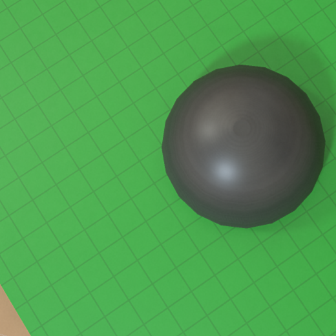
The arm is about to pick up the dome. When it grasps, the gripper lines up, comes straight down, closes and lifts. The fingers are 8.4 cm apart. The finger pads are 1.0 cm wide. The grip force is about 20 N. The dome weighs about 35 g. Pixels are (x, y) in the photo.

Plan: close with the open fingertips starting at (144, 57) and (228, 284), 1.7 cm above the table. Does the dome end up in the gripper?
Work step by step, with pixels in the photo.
Way in: clear.
The fingers overlap it by 0.8 cm from their tips.
They meet a corner or a slope.
That's too steep for friction to hold.
Answer: No
